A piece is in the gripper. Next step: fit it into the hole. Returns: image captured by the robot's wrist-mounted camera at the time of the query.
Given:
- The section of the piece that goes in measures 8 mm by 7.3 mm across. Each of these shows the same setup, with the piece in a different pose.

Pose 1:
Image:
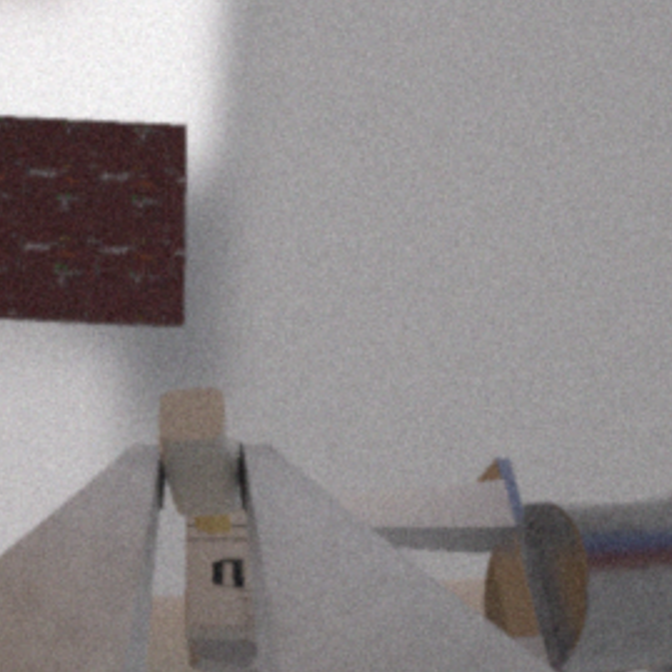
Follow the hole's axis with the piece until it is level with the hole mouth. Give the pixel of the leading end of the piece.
x=212, y=576

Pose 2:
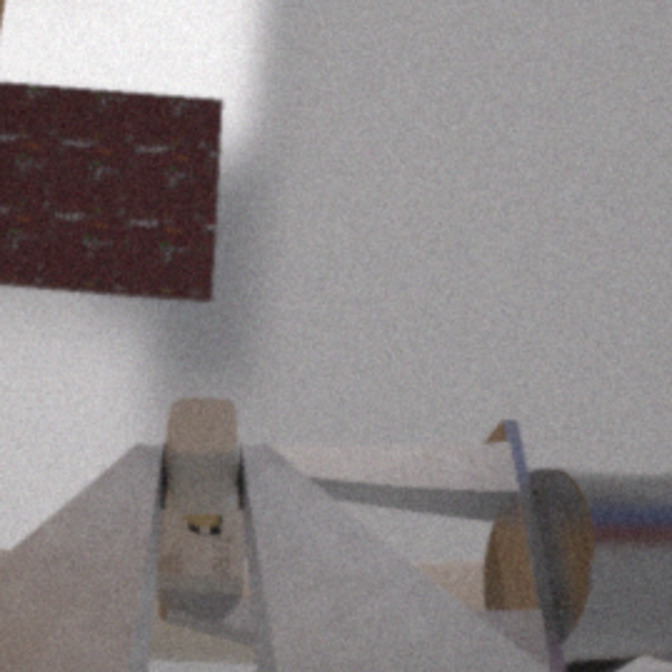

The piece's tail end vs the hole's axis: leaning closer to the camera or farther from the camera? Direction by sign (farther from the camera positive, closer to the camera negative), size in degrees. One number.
-5

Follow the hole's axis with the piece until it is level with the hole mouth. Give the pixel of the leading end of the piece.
x=200, y=529
